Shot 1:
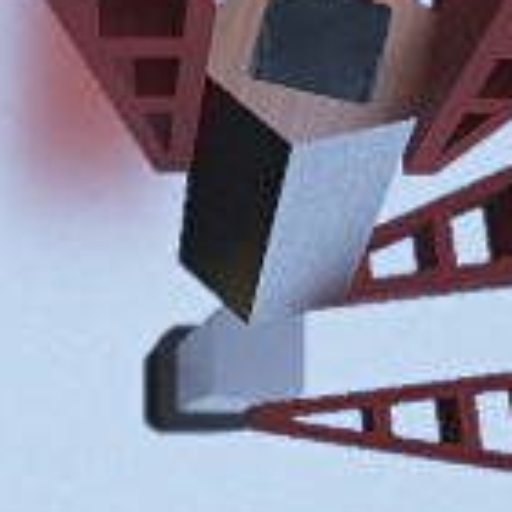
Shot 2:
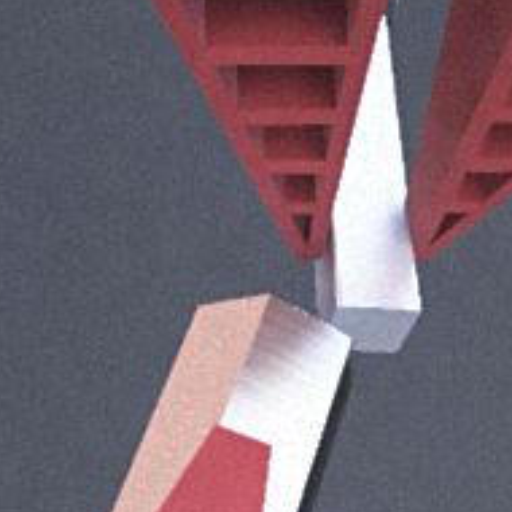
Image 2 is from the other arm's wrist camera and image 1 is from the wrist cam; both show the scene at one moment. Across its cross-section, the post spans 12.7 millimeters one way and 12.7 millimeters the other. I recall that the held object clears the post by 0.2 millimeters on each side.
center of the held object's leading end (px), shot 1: (270, 241)
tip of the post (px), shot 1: (259, 351)
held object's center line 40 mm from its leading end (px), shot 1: (315, 61)
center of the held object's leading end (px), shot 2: (277, 346)
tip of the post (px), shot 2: (368, 330)
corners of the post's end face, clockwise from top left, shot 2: (337, 305), (421, 310), (396, 352), (318, 348)
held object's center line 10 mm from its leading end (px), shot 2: (256, 402)
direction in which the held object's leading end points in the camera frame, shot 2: [0.32, -0.84, 0.43]
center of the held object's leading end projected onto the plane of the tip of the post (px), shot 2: (275, 321)
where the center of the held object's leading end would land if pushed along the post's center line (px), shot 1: (266, 246)
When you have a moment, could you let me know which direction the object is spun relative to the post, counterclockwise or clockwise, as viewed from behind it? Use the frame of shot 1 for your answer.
Clockwise
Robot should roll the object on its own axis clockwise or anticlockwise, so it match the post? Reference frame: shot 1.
anticlockwise
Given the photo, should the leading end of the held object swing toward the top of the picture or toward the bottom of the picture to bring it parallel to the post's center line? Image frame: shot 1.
up
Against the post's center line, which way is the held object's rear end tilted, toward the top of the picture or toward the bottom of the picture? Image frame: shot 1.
up
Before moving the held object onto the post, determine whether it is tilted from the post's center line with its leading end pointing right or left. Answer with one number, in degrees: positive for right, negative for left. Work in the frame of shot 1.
1
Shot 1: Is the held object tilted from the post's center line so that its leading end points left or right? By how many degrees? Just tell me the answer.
right, 1°
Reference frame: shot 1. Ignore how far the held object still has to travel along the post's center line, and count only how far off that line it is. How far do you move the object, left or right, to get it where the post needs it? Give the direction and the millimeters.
1.0 mm left
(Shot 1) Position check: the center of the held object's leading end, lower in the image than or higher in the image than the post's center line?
higher
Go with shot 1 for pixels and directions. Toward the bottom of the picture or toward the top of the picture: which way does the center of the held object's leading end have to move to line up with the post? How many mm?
down, 14.6 mm
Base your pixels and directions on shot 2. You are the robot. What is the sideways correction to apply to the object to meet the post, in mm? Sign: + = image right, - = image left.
+13.8 mm
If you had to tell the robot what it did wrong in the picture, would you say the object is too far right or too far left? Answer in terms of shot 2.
I'd say it's too far left.
